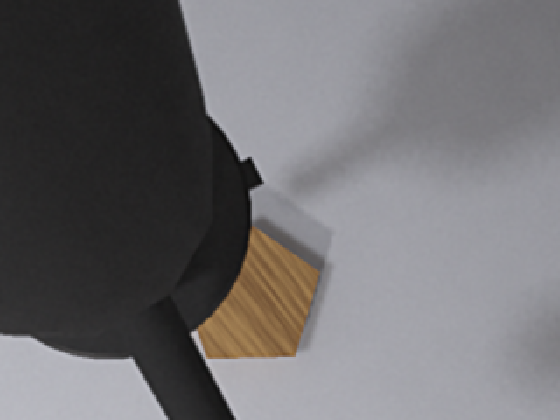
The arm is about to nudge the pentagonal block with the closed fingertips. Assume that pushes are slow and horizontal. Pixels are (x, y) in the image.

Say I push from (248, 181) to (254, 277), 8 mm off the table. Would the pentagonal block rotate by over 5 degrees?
No
